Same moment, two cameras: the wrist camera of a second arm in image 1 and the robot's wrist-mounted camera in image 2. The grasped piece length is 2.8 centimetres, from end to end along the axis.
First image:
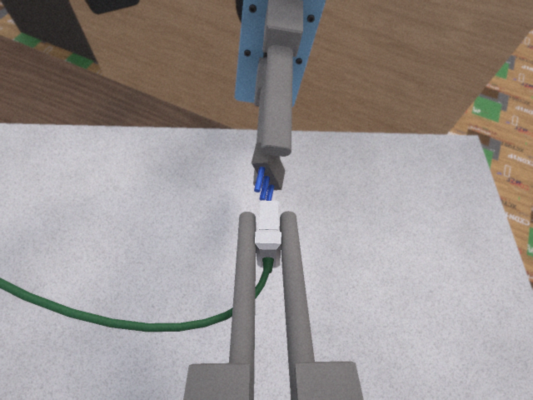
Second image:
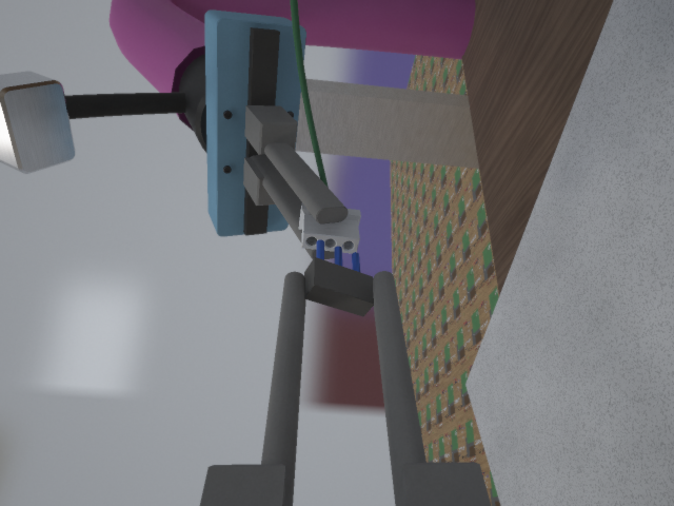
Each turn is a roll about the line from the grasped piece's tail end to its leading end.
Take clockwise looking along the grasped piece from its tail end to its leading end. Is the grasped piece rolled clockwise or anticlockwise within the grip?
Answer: Clockwise
